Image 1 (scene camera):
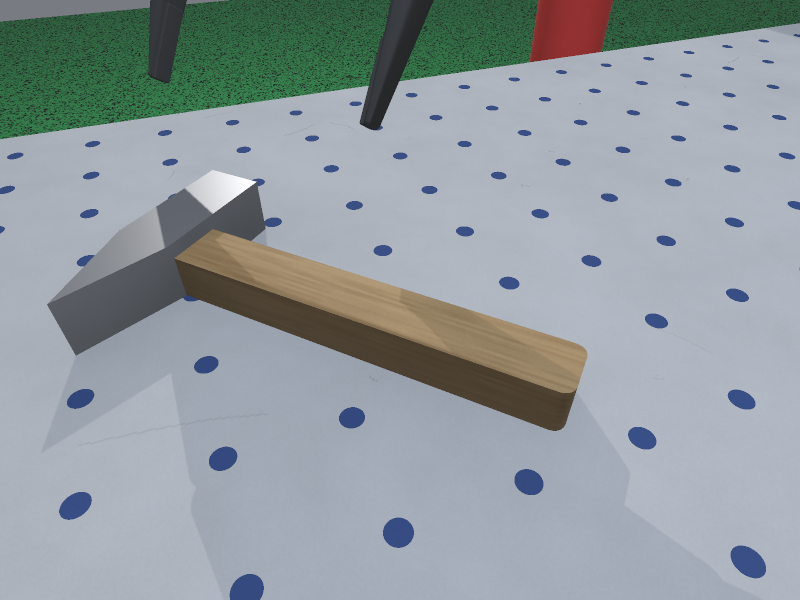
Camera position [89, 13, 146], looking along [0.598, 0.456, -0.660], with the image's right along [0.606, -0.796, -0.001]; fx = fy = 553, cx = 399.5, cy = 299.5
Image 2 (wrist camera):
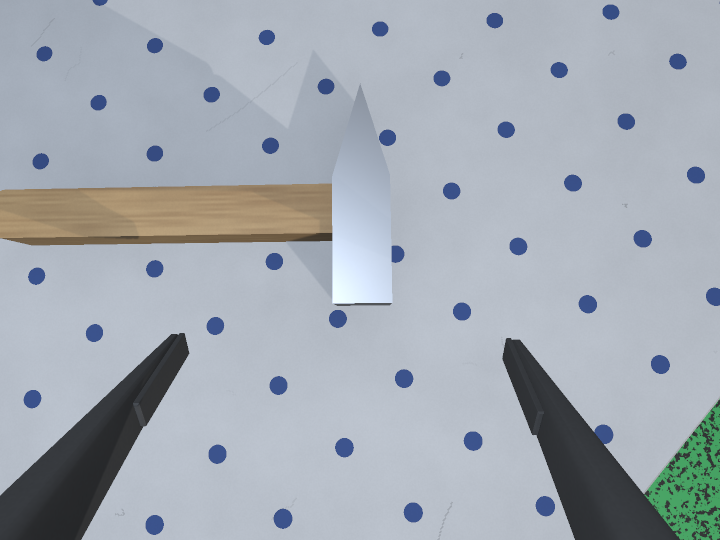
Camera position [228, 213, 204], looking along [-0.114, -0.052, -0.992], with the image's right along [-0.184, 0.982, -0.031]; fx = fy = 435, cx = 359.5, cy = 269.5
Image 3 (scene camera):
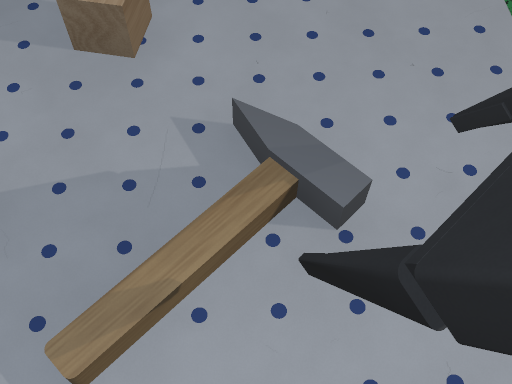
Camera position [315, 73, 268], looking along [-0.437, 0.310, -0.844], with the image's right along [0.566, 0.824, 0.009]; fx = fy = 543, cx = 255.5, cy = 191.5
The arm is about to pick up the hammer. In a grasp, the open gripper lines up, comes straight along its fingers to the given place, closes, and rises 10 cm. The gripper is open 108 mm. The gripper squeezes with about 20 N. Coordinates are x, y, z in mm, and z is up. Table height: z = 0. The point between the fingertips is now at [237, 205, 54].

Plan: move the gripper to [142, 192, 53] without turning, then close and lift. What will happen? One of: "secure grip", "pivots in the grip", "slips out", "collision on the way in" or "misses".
misses
